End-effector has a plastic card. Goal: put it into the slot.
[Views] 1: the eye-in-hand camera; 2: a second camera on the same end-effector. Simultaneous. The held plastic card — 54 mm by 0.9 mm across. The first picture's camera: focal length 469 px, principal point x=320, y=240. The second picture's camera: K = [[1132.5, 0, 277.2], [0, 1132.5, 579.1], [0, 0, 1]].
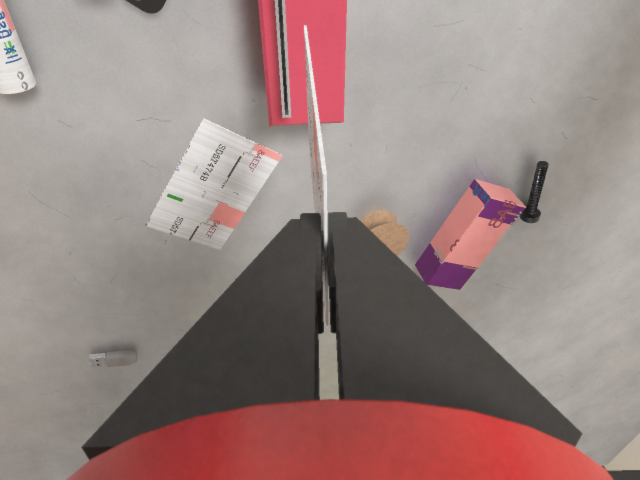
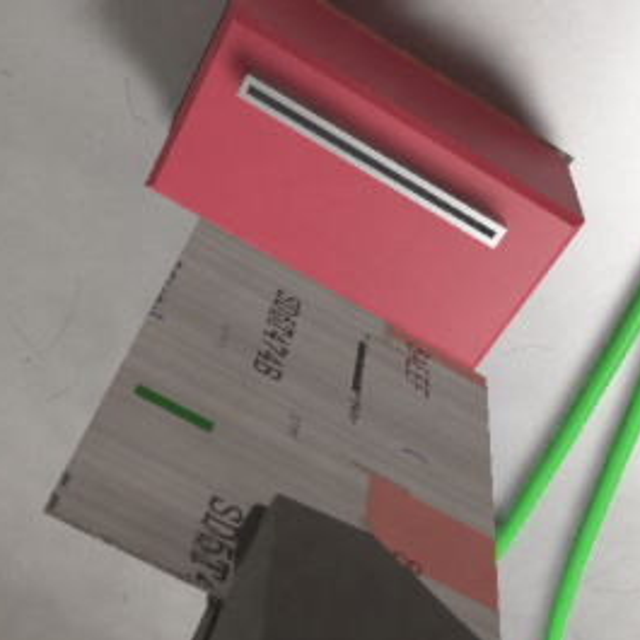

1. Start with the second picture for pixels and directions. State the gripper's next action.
Move the plastic card 2.6 mm right and 7.9 mm toward the camera. Then guide it straight in.
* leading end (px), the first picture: x=308, y=98
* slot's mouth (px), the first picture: x=283, y=59
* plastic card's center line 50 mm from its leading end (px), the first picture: x=316, y=176
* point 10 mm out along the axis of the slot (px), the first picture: x=284, y=67
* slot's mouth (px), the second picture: x=375, y=164
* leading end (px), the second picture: x=346, y=301
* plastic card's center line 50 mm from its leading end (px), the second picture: x=316, y=453
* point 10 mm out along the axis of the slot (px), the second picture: x=373, y=182
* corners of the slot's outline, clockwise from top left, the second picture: x=253, y=86, x=494, y=230, x=489, y=237, x=249, y=94
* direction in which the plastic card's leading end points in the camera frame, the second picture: [0.12, -0.59, 0.80]
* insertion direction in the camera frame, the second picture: [0.10, -0.62, 0.78]
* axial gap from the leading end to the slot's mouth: 44.5 mm
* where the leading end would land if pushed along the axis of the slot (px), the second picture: x=357, y=204
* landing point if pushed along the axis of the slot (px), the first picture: x=301, y=56
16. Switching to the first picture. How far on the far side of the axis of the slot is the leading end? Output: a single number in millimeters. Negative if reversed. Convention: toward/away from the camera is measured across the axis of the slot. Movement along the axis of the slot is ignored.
-0.4
